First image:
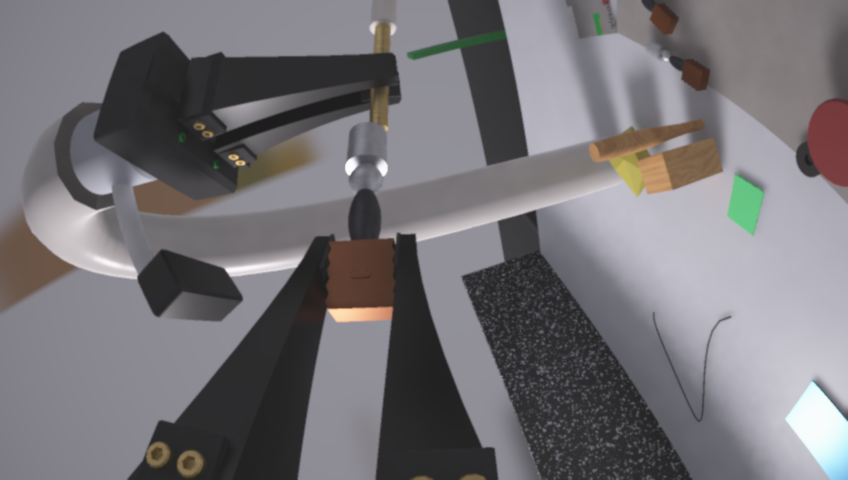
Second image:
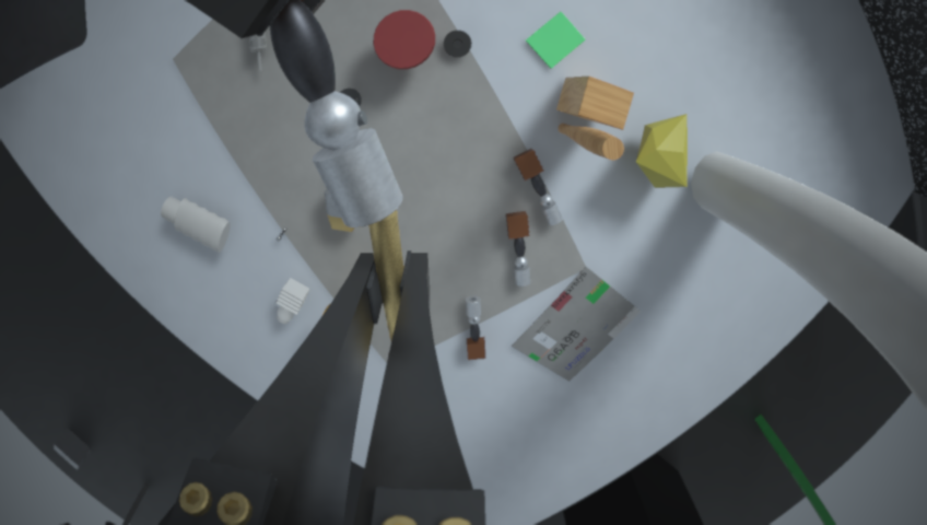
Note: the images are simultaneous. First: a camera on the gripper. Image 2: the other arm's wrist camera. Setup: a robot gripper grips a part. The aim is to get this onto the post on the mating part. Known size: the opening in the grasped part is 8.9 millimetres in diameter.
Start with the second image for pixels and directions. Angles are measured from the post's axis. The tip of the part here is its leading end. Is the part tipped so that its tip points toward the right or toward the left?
Its tip points toward the right.
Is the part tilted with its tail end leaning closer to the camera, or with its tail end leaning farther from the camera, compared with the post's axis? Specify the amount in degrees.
farther, 7°
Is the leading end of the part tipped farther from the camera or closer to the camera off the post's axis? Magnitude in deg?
closer, 7°
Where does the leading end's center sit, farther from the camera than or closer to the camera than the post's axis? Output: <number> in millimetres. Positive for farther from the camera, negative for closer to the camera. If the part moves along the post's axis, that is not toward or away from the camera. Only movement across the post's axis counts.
-4.0
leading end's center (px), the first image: (368, 135)
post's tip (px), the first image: (378, 128)
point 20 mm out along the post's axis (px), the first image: (377, 168)
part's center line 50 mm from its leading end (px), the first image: (364, 230)
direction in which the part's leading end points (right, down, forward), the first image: [-0.06, -0.87, 0.49]
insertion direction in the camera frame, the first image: [-0.02, -0.97, 0.23]
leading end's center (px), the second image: (373, 209)
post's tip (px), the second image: (381, 212)
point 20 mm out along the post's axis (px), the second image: (373, 147)
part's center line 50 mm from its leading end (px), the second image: (295, 33)
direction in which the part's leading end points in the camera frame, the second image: [0.29, 0.77, 0.57]
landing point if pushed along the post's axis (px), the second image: (375, 221)
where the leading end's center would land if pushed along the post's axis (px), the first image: (368, 127)
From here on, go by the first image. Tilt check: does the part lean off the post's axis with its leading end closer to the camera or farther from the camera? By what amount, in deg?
farther, 17°
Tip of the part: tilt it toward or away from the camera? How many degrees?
Toward, 17°
